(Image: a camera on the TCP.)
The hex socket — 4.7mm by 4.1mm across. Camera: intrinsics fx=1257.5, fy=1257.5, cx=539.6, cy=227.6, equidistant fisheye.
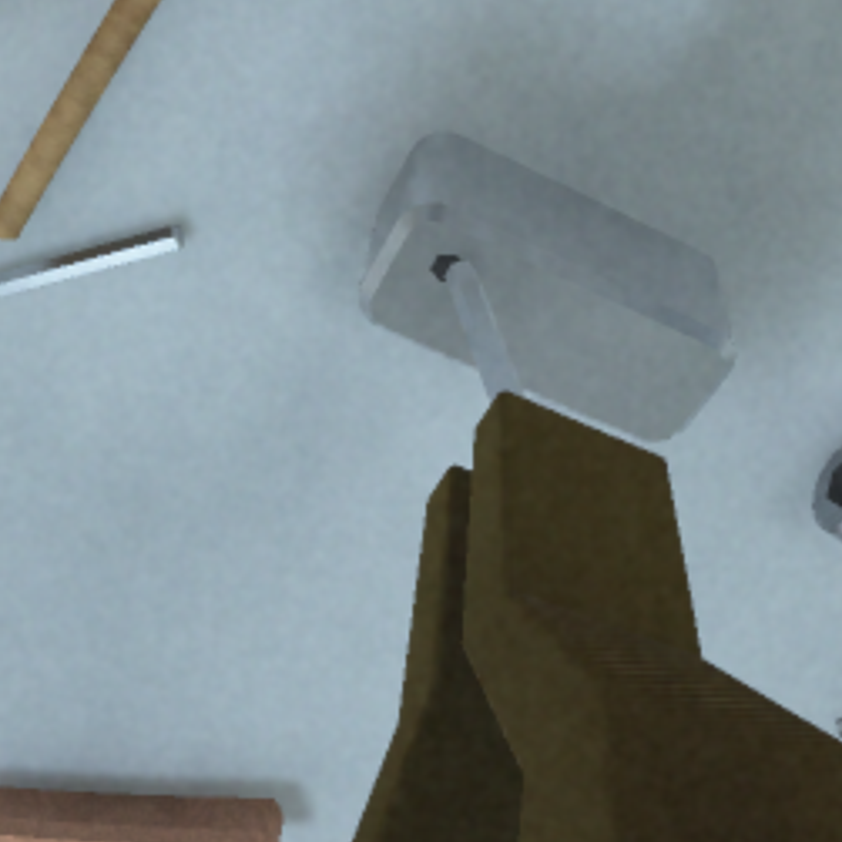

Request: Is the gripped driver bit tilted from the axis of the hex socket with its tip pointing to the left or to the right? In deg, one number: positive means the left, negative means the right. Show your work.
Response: Tip at (460, 272)
20 mm back along its center line: (496, 369)
If it were straight, that would be at (450, 365)
The difference has a component of 46.8 px to the right
At about 8.62 px/mm, that's 46.8 / 8.62 = 5.4 mm
Its tail end leans asin(5.4 / 20) = 16° that way, so its tip points to the left
Answer: 16
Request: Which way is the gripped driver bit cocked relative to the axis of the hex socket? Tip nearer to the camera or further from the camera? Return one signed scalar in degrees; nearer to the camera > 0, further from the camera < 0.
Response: 1
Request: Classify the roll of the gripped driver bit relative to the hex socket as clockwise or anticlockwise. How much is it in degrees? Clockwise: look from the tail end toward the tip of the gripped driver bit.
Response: Can't tell exactly from this view: somewhere between 5 degrees clockwise and 24 degrees anticlockwise. A closer look or another angle would help.
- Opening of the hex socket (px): (448, 268)
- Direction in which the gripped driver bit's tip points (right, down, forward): [-0.26, -0.54, 0.80]
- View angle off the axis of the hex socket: 33 degrees
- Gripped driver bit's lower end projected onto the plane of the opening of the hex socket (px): (460, 269)
